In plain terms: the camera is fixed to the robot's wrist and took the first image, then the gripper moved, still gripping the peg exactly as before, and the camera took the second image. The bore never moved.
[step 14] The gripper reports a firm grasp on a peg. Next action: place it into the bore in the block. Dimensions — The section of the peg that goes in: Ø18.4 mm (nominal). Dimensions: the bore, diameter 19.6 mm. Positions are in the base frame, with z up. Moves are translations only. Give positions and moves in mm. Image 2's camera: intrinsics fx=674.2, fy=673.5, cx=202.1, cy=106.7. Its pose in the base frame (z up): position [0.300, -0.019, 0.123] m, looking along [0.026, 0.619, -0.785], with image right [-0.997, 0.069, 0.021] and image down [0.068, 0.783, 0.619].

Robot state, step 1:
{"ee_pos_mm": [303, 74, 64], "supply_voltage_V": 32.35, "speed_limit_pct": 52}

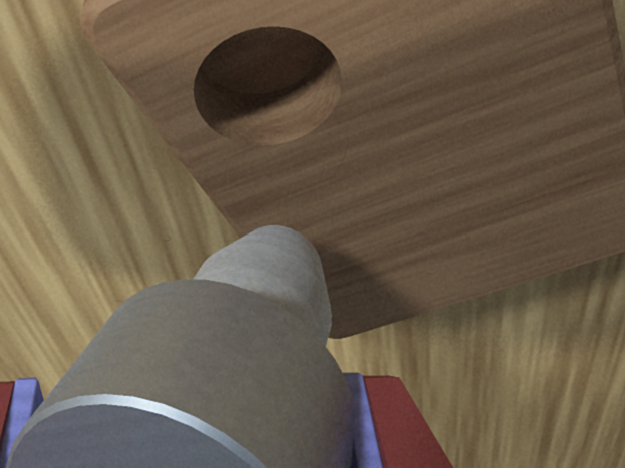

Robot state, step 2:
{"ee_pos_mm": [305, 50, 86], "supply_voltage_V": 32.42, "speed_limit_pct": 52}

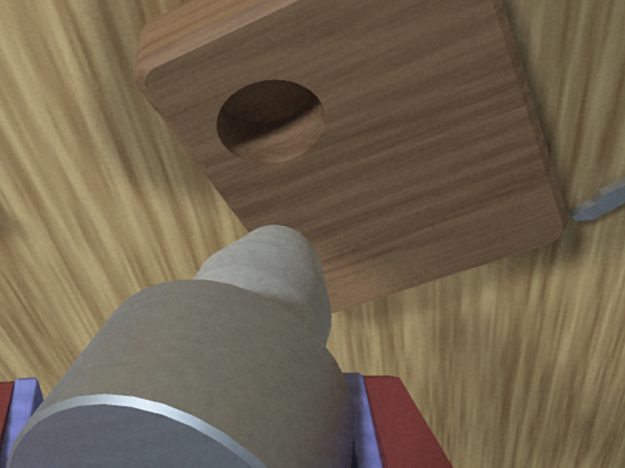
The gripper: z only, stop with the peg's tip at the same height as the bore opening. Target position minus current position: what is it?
[0, 0, -31]
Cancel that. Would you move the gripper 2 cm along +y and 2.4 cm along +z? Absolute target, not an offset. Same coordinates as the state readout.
[305, 70, 110]
